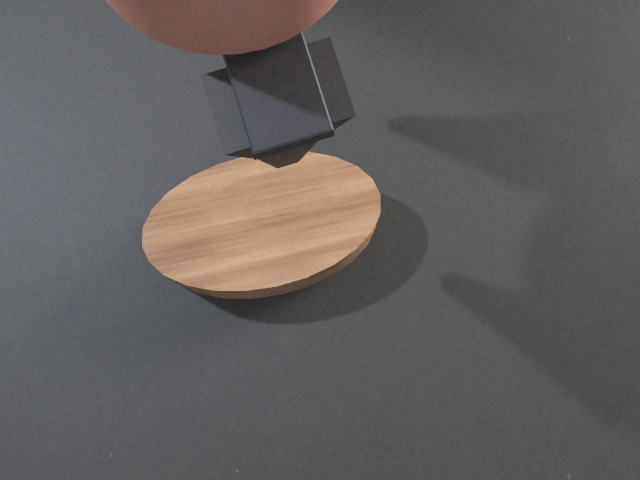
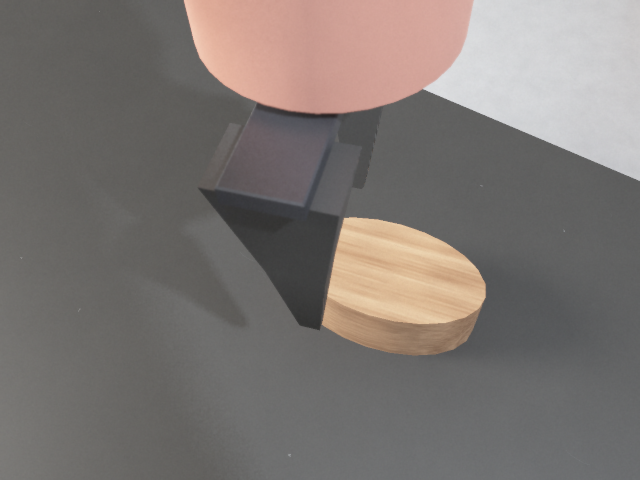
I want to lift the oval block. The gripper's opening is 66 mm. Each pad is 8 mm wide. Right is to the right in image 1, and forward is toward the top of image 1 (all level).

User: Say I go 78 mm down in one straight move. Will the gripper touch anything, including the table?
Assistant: Yes.
